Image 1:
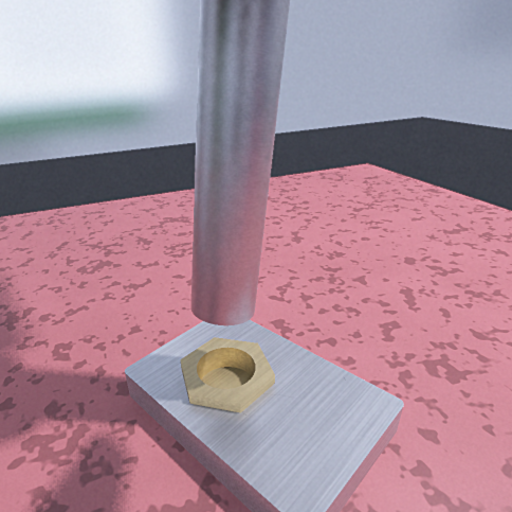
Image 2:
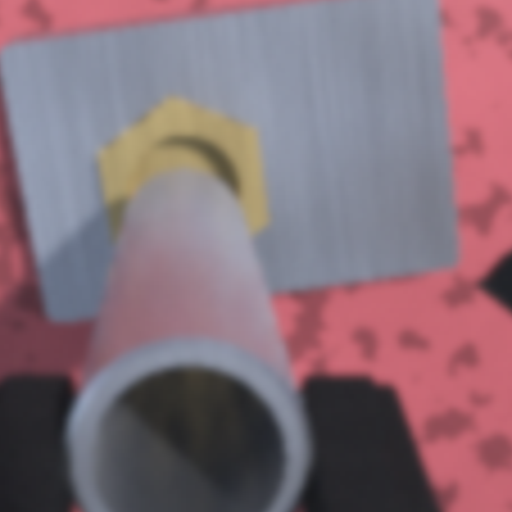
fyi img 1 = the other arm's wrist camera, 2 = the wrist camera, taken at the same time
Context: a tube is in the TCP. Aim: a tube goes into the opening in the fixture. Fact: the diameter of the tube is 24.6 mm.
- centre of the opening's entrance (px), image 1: (226, 366)
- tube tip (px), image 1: (222, 308)
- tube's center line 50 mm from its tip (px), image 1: (232, 176)
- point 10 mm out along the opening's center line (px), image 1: (225, 348)
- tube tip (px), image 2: (183, 229)
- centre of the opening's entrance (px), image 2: (184, 189)
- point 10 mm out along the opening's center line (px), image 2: (184, 202)
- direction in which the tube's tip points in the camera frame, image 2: [-0.03, -0.18, 0.98]
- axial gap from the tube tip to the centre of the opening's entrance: 3.0 cm
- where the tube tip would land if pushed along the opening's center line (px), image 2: (184, 189)
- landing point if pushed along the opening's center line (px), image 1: (226, 366)
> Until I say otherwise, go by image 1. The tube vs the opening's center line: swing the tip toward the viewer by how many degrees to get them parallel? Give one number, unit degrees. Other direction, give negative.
-4
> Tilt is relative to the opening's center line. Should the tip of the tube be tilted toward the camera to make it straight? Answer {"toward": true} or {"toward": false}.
{"toward": false}
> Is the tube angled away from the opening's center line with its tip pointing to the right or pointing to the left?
left
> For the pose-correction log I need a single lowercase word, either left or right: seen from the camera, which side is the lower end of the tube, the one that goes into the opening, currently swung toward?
left
